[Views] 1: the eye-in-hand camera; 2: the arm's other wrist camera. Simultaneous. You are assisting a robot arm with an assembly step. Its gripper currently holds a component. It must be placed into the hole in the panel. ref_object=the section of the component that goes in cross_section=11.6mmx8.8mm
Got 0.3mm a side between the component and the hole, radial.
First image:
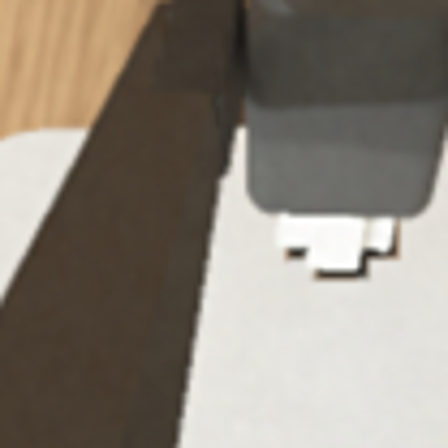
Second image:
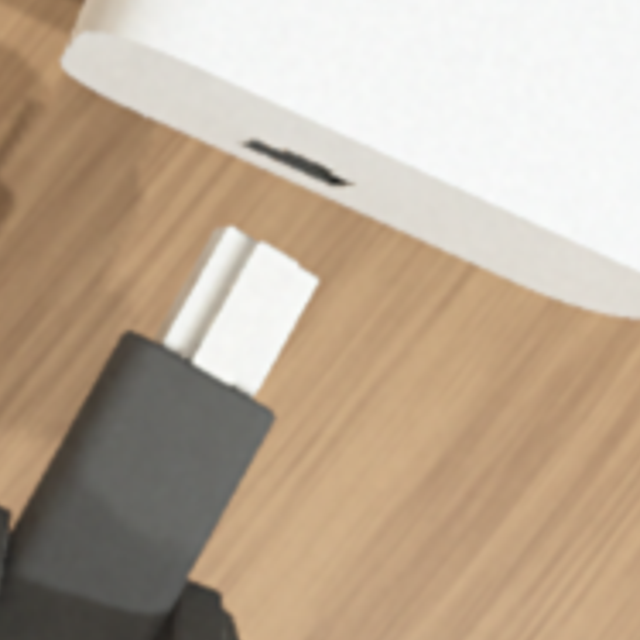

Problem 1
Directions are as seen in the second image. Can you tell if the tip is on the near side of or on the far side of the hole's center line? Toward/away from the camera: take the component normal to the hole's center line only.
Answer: Near side
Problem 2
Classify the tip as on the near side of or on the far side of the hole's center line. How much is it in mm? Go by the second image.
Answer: Near side, 2.9 mm
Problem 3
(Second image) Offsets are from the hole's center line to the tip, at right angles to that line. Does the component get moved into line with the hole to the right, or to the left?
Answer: left
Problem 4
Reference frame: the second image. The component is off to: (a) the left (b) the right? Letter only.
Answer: b
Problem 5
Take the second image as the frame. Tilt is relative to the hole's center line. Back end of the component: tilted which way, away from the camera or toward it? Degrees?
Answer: Toward the camera, 2°
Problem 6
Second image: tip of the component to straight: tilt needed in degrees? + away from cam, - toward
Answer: -2°
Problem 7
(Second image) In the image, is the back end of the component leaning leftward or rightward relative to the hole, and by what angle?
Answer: Leftward, 7°
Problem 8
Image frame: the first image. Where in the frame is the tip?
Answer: (334, 216)
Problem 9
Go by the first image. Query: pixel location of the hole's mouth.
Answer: (343, 225)
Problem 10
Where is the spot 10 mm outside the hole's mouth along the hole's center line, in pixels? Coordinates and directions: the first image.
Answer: (336, 192)
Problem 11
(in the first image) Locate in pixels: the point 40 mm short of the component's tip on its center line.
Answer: (354, 51)
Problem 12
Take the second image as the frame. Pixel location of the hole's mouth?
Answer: (296, 163)
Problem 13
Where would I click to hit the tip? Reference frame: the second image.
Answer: (266, 252)
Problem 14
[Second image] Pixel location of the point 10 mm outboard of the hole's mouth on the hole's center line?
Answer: (263, 244)
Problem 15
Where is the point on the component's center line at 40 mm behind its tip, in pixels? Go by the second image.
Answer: (88, 570)
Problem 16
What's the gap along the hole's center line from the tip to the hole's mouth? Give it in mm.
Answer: 11.0 mm
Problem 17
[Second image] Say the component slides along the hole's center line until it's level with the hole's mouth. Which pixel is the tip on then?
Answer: (303, 161)
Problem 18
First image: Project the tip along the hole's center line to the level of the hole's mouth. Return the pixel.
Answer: (342, 252)
